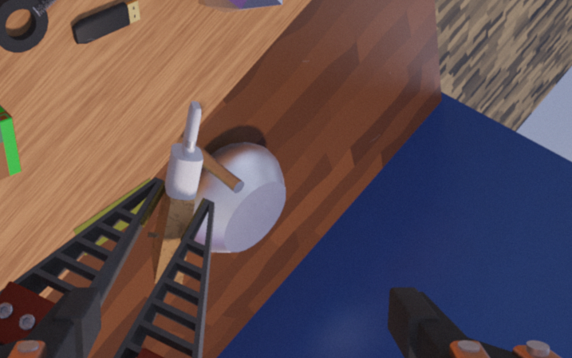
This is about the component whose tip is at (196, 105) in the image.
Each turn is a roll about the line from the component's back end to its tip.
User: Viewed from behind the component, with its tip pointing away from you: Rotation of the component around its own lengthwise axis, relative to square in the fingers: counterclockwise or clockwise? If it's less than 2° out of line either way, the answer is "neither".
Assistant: clockwise

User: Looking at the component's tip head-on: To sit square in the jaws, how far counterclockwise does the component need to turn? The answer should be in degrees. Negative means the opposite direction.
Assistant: -31
